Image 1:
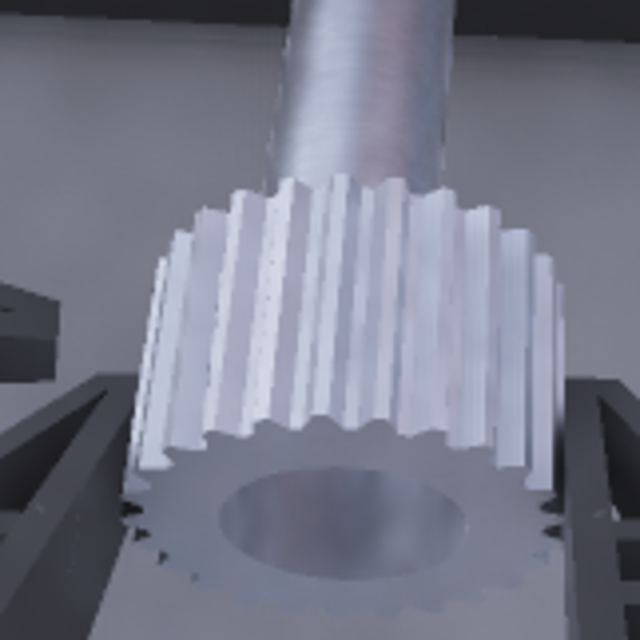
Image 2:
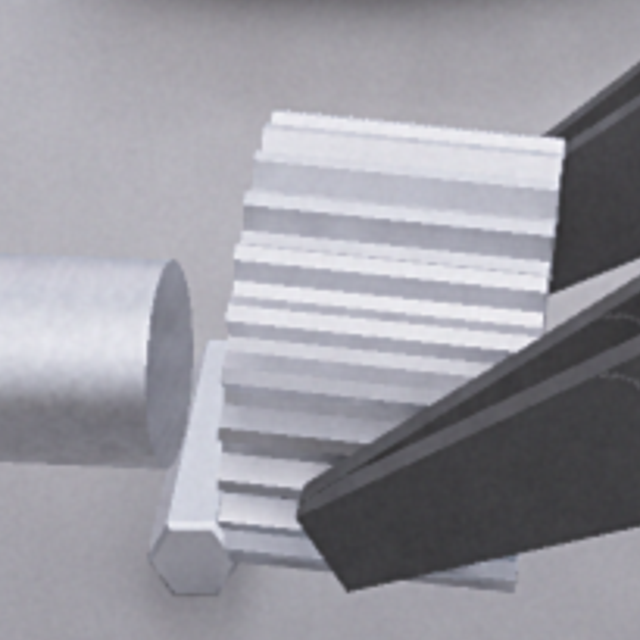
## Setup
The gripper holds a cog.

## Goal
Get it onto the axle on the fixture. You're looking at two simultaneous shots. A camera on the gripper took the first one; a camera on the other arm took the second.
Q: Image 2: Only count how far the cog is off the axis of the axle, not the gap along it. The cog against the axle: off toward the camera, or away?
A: away

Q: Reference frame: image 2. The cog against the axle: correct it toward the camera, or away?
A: toward the camera

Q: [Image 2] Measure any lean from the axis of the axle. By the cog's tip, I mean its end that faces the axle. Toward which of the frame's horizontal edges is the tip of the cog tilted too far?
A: Toward the top edge

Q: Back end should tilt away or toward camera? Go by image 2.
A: toward

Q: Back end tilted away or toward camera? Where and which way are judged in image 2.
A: away

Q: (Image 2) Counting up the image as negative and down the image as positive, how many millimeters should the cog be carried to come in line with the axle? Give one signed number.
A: +2 mm
